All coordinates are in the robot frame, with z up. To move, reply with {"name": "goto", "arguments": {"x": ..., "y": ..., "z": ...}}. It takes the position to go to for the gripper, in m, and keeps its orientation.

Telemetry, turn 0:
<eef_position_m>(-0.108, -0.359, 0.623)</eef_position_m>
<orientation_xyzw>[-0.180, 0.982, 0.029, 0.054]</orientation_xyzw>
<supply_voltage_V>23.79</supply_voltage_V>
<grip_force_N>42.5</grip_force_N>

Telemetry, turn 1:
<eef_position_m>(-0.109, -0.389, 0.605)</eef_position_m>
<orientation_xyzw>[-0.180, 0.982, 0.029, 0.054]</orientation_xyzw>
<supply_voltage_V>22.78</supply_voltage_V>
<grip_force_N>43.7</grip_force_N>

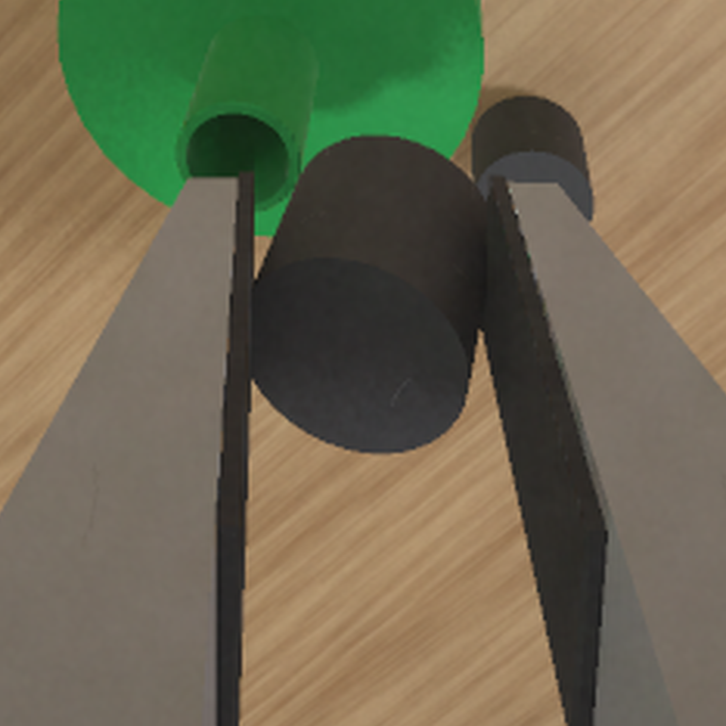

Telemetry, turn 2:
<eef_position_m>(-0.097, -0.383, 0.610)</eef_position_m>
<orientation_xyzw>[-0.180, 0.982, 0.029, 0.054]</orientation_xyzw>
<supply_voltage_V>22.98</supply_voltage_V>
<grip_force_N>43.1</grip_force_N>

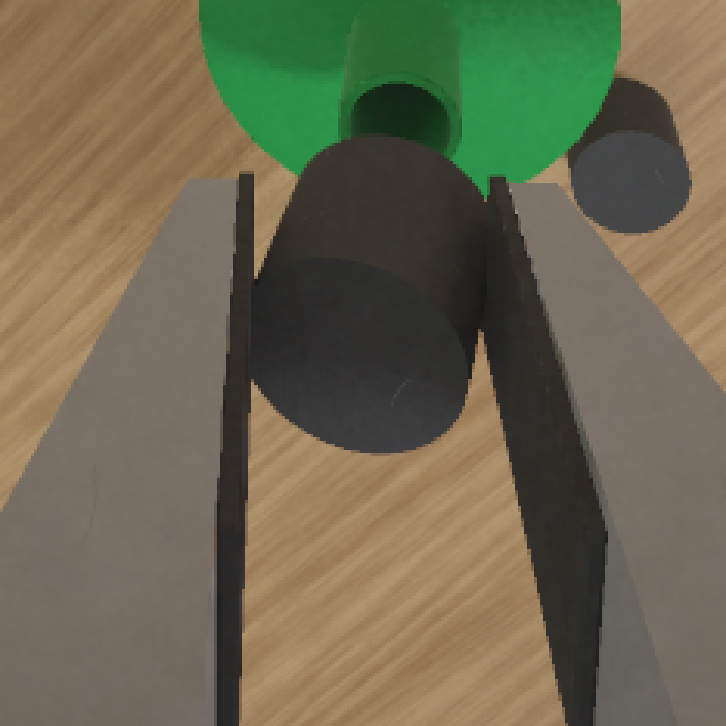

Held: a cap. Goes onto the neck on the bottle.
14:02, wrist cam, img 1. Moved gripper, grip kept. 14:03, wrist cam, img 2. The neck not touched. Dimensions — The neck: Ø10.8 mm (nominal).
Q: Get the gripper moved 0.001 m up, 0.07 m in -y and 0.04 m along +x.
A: {"name": "goto", "arguments": {"x": -0.057, "y": -0.453, "z": 0.611}}
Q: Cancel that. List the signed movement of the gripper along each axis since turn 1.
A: (0.012, 0.006, 0.005)
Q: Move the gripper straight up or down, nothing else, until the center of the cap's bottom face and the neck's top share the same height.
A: {"name": "goto", "arguments": {"x": -0.097, "y": -0.383, "z": 0.598}}
